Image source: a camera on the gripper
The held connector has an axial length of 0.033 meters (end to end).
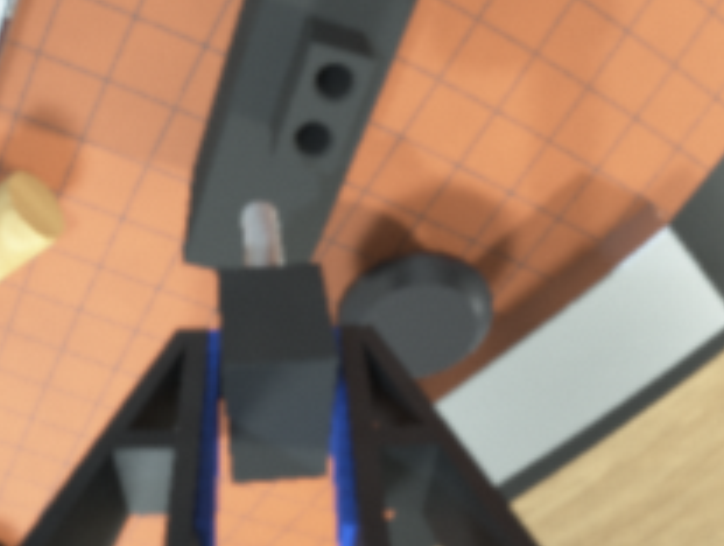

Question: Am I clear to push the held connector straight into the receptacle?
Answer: Not yet. Tilt the held connector's back end 2.6° left and 6.5° to the near side, pivoting on its tip. Roll it 18.2° clockwise, as seen from its back end. Shift the held connector 12.5 mm right and 6.1 mm to the near side. Then slide it straight in.
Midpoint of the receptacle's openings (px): [323, 111]
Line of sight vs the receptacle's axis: 26.2°
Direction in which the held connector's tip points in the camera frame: [-0.04, -0.69, 0.72]
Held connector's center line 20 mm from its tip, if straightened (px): [262, 335]
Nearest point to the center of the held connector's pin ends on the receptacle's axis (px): [341, 203]
